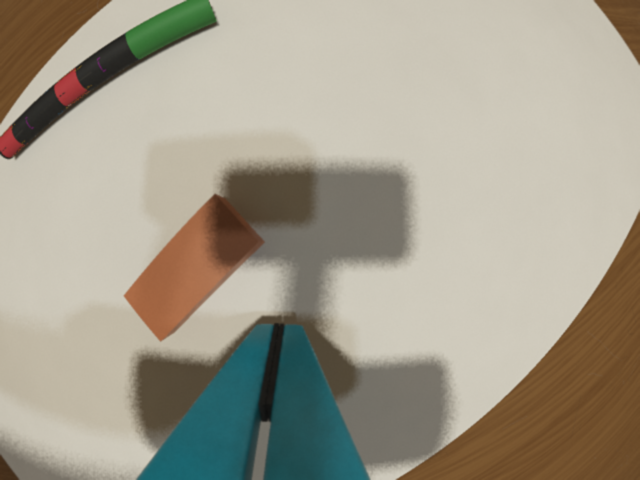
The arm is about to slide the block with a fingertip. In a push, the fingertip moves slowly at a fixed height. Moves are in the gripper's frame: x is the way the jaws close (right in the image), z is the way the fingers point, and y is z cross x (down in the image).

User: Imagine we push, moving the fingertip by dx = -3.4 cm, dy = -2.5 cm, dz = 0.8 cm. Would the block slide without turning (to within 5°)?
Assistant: No

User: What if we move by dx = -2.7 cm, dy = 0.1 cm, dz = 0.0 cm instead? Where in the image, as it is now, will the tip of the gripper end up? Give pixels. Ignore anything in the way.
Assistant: (205, 330)

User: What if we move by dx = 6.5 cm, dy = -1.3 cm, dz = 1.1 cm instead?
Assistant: (452, 281)
